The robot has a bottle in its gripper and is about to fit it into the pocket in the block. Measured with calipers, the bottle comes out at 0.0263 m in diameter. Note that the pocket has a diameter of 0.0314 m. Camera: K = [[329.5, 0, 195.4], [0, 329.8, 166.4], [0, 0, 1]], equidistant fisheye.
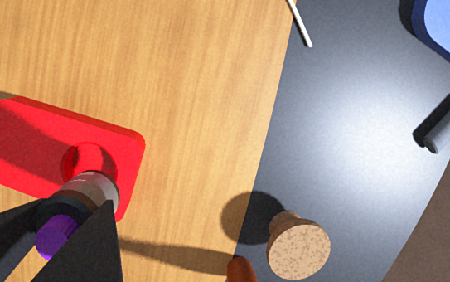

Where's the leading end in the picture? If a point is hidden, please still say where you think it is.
(95, 194)
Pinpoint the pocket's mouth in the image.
(88, 171)
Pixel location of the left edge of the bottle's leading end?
(74, 194)
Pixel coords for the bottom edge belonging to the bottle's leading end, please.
(97, 215)
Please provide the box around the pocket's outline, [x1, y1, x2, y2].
[63, 144, 114, 197]
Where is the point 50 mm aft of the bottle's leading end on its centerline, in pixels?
(61, 233)
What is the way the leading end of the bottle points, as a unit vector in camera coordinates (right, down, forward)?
[-0.04, -0.20, 0.98]
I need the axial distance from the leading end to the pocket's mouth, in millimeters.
24.5 mm
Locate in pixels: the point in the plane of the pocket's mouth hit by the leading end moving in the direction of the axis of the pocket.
(106, 178)
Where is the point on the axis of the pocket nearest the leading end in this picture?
(74, 186)
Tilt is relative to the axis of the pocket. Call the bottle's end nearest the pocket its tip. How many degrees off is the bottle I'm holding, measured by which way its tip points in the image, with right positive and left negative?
-2°
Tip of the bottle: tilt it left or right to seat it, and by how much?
Right by 2°
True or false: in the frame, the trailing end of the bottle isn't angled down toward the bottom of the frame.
True
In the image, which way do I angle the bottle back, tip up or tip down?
Tip up
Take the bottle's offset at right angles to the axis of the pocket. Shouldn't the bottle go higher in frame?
Yes
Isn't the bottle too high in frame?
No
